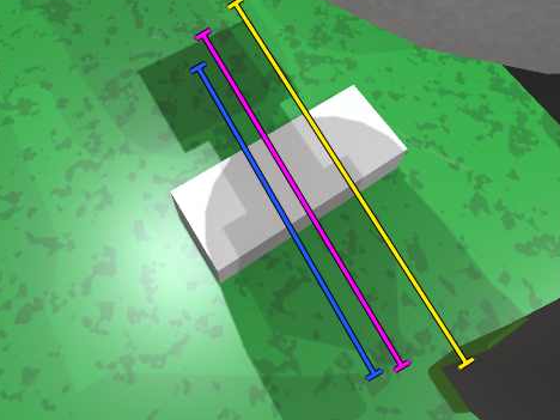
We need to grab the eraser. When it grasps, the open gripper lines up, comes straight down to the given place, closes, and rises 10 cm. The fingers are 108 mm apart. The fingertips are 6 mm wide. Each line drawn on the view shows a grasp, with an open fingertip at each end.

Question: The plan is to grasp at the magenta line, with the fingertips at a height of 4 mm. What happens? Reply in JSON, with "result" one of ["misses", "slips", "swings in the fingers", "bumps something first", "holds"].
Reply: {"result": "holds"}
